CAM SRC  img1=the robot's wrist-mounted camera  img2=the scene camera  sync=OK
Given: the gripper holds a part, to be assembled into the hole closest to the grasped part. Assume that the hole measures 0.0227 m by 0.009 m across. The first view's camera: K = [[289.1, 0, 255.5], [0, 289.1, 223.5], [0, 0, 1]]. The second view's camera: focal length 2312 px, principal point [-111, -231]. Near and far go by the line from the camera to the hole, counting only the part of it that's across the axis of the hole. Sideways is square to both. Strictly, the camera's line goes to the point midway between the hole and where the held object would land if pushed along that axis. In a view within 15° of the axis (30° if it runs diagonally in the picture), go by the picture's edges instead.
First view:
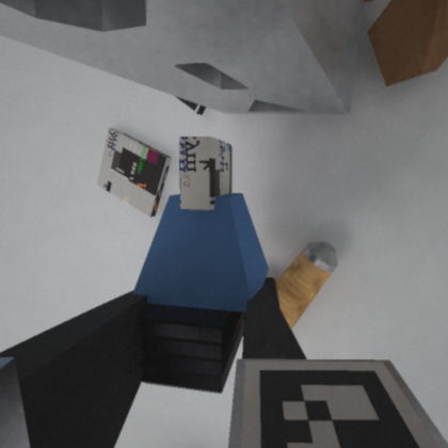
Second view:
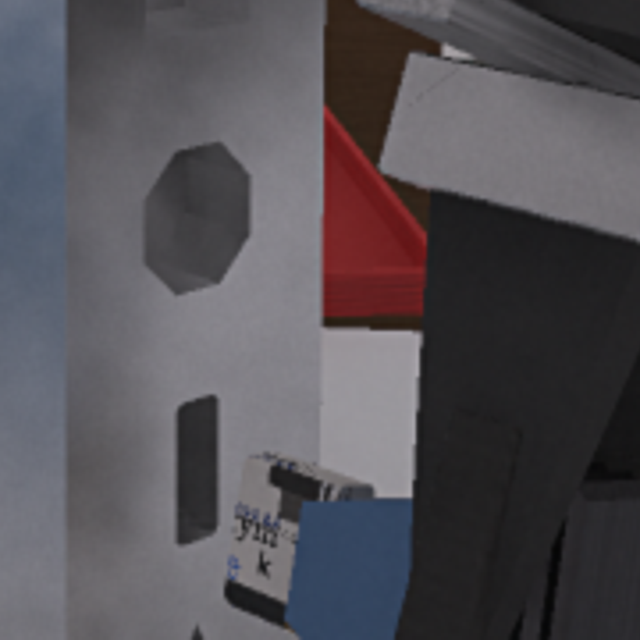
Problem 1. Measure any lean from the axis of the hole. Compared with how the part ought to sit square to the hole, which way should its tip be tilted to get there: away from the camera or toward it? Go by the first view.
Toward it
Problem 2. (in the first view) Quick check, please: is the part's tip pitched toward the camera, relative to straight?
No
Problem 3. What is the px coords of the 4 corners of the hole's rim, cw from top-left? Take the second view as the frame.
[175, 405], [218, 391], [218, 533], [175, 549]
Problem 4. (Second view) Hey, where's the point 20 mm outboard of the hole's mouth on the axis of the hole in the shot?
[292, 514]
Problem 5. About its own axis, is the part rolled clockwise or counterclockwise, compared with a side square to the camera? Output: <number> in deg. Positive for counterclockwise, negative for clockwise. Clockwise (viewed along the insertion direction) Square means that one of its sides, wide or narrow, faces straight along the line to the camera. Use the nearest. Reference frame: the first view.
18
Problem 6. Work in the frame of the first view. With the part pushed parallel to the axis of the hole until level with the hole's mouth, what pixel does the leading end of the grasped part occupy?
[210, 81]
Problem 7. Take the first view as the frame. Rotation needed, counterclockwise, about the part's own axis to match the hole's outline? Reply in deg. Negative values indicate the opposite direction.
14
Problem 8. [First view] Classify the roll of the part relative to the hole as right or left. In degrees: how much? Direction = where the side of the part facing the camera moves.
right, 14 deg
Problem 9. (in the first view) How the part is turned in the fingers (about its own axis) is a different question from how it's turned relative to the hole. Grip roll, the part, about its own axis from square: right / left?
left
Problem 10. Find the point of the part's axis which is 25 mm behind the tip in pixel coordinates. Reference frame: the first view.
[209, 230]
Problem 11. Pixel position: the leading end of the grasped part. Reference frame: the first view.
[208, 141]
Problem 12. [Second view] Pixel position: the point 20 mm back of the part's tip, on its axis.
[360, 570]
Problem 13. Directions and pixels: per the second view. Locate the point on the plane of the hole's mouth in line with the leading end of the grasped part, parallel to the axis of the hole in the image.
[181, 493]
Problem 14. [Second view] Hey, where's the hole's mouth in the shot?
[197, 470]
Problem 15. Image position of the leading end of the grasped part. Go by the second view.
[251, 526]
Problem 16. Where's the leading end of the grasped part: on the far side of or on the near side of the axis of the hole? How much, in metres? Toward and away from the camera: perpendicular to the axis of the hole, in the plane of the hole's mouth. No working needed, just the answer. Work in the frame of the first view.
far side, 0.0041 m
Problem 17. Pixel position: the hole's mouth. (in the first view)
[215, 78]
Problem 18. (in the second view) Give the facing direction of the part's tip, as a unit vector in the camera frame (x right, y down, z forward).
[-0.64, -0.05, 0.77]
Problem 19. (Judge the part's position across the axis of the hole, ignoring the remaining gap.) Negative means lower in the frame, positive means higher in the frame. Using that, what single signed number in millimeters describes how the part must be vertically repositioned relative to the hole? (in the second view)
+4.1 mm
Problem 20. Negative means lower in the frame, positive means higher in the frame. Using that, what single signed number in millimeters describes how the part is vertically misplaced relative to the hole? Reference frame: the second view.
-4.1 mm
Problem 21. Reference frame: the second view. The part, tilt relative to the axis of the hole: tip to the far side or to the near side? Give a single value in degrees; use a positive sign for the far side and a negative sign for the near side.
-2
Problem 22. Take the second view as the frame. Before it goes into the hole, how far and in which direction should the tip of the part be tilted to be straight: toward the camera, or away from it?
2° away from the camera
